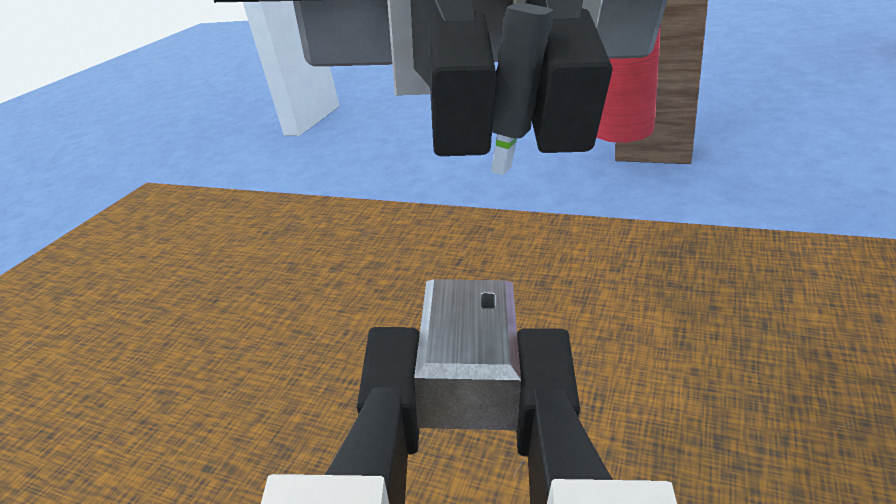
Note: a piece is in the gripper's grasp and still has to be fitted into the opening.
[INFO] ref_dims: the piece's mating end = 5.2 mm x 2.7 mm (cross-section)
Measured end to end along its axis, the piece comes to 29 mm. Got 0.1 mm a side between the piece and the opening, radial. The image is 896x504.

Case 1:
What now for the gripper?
Tilt the piece's rear end 7° left, pivoting on its leading end. Twist it 22° counterclockwise, as seen from its rear end. Move the piece 0.2 cm left and 0.2 cm toward the camera. Then slide it straight in.

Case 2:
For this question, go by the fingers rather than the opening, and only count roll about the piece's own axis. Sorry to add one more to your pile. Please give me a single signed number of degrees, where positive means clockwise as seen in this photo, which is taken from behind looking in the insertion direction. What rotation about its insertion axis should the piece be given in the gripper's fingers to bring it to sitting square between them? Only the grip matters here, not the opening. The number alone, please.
-27

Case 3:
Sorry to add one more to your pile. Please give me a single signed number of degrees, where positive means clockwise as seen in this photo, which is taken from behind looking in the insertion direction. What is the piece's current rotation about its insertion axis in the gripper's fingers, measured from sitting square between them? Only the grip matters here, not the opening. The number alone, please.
27
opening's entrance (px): x=488, y=300
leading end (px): x=501, y=169
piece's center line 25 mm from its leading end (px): x=525, y=34
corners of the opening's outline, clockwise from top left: x=481, y=292, x=494, y=293, x=495, y=308, x=481, y=308
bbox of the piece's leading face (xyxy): [490, 162, 512, 175]
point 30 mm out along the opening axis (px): x=491, y=174
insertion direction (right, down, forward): [0.01, 0.84, 0.55]
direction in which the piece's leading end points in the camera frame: [-0.12, 0.83, 0.54]
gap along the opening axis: 3.0 cm
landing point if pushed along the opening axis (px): x=496, y=294
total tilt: 7°
